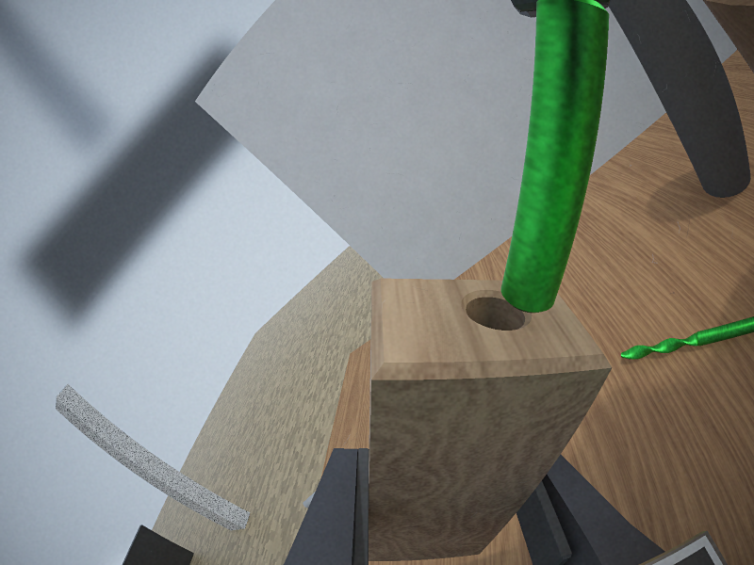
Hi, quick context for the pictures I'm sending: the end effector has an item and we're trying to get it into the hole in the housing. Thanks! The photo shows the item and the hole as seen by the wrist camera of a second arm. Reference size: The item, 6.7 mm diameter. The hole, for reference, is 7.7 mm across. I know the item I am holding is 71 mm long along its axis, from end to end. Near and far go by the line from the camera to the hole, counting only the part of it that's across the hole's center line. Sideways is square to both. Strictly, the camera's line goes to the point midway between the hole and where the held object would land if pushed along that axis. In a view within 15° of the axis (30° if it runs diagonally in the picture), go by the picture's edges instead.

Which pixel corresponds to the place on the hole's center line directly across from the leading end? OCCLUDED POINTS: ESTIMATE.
[501, 290]
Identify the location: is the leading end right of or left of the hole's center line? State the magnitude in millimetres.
3.3 mm right
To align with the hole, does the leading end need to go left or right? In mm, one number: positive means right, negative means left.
-3.3
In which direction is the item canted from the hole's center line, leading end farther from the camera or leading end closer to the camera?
farther
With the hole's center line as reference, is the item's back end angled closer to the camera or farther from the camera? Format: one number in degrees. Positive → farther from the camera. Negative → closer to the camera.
-6
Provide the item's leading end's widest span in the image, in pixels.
44
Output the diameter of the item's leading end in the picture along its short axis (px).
25
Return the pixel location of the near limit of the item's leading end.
[524, 311]
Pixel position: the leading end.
[526, 298]
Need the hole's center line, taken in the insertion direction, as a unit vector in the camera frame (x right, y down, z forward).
[-0.01, 0.86, 0.50]
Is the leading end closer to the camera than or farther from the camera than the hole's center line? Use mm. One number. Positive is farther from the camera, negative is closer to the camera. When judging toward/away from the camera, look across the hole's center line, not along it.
-0.4
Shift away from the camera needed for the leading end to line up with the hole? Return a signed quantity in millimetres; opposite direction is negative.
0.4
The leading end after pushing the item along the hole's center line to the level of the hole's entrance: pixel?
[521, 317]
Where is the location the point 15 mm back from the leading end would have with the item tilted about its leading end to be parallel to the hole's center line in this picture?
[553, 171]
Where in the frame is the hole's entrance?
[496, 308]
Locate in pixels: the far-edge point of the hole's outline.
[501, 294]
